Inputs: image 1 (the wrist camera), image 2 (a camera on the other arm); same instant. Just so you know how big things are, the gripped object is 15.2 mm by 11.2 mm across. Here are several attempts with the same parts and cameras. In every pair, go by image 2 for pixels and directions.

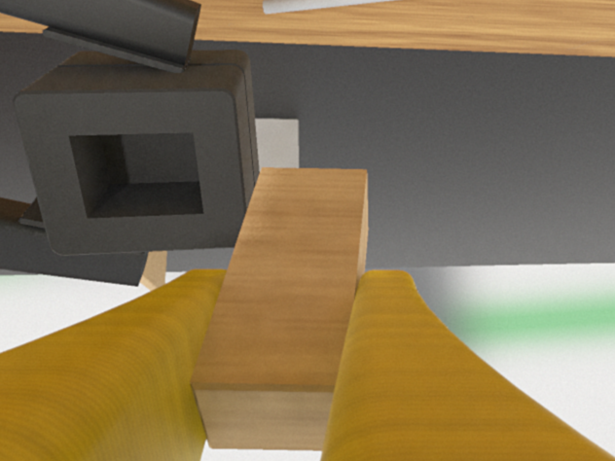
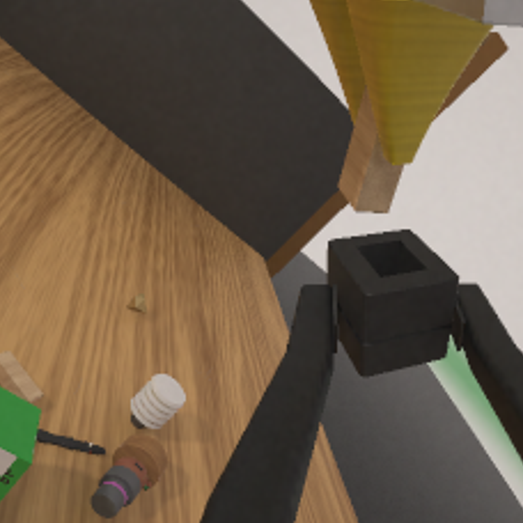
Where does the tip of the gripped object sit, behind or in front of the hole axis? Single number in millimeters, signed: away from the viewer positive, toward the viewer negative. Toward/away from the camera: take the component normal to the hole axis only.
25
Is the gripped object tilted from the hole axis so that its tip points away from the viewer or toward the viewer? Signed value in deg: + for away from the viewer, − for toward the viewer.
2.6
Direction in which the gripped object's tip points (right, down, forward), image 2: [-0.23, 0.81, 0.54]

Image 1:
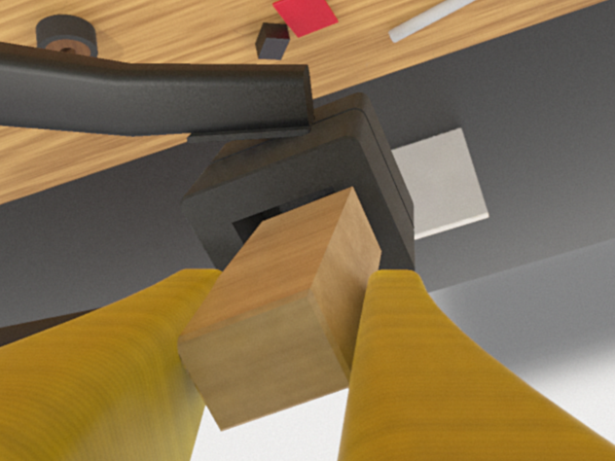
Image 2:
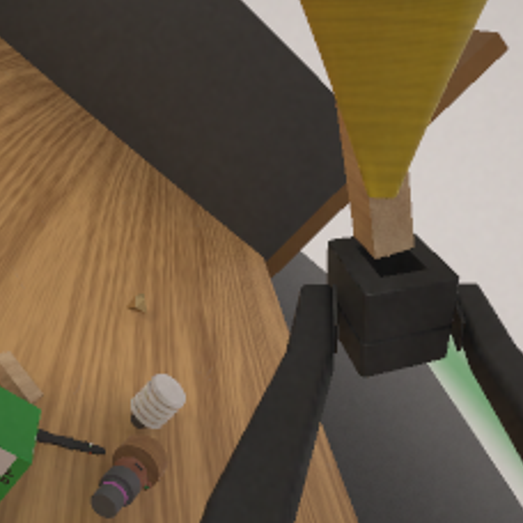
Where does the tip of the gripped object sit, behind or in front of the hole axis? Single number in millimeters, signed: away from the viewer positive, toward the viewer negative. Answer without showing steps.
4
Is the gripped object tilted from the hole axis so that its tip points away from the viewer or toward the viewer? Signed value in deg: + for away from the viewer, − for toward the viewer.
1.9
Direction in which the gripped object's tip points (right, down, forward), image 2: [0.14, 0.86, 0.50]
